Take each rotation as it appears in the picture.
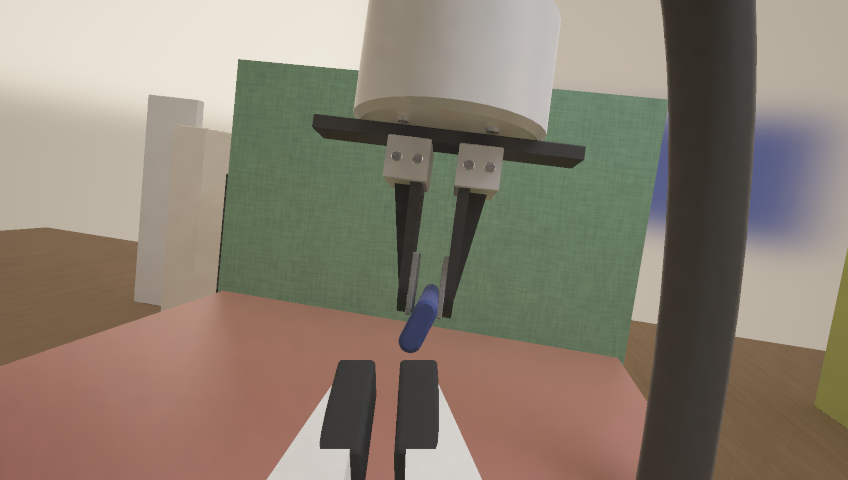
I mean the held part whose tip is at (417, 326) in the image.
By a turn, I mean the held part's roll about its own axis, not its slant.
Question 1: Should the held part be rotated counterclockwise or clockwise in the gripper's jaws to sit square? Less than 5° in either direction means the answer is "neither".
counterclockwise

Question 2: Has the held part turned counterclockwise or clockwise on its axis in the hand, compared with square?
clockwise
